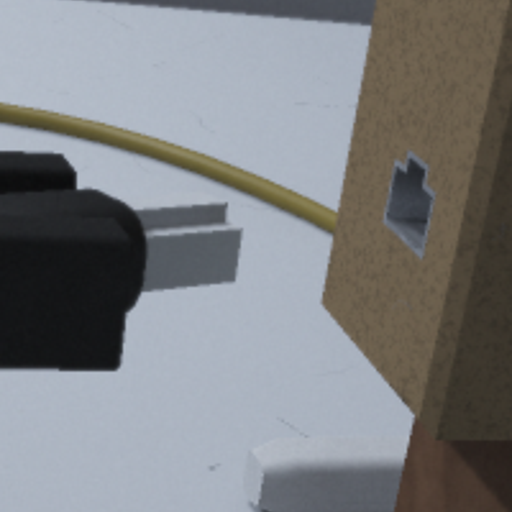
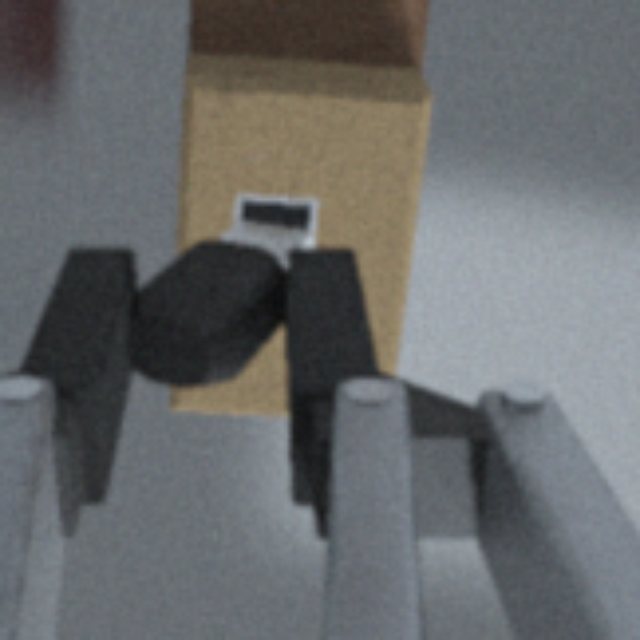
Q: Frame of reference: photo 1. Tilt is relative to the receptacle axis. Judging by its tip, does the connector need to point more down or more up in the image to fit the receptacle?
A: down
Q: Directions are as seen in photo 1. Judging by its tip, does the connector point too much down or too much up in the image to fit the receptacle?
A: up
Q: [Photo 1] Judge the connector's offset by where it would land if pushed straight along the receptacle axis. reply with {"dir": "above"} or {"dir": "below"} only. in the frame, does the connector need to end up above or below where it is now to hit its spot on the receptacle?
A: {"dir": "above"}
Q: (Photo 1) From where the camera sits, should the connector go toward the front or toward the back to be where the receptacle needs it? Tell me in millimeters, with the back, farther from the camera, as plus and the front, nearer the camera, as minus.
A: -1 mm
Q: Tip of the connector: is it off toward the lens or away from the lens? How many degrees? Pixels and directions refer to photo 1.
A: Away from the lens, 21°
